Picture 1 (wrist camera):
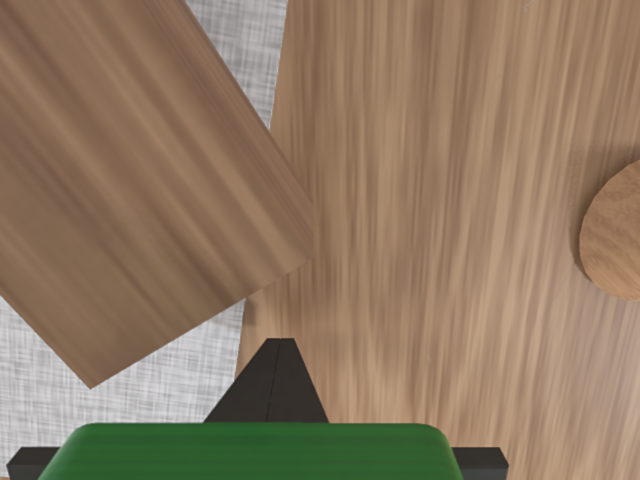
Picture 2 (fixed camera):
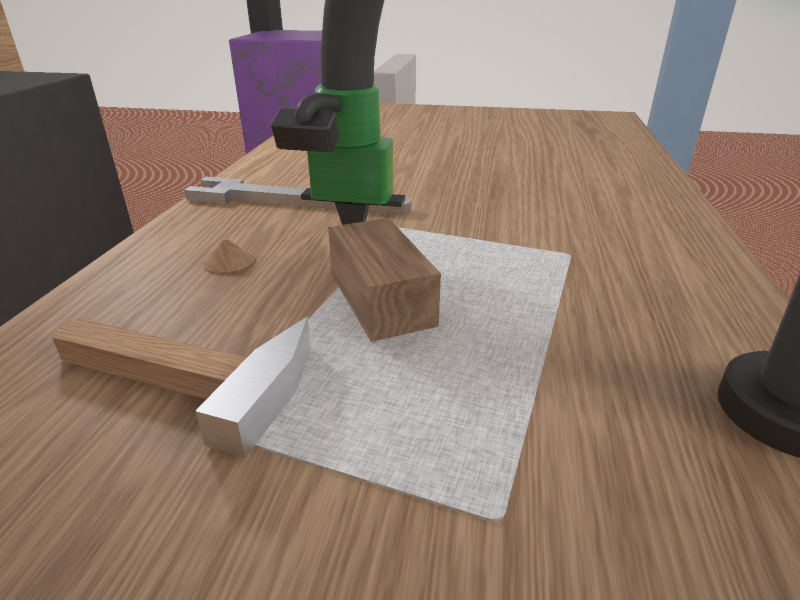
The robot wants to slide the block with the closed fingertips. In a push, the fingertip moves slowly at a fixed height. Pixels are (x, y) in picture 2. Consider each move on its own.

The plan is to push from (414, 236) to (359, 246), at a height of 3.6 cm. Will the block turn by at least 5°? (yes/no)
yes

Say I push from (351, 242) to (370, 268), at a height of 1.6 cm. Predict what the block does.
It slides along with almost no turn.

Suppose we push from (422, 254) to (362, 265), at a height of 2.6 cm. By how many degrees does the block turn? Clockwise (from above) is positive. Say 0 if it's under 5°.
-36

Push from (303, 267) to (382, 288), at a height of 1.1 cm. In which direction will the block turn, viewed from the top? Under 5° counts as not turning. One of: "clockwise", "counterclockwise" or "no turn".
clockwise

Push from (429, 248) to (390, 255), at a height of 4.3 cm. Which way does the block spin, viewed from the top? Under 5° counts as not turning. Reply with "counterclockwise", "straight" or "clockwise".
straight

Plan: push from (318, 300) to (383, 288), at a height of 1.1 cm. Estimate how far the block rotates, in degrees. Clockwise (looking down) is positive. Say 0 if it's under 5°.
0
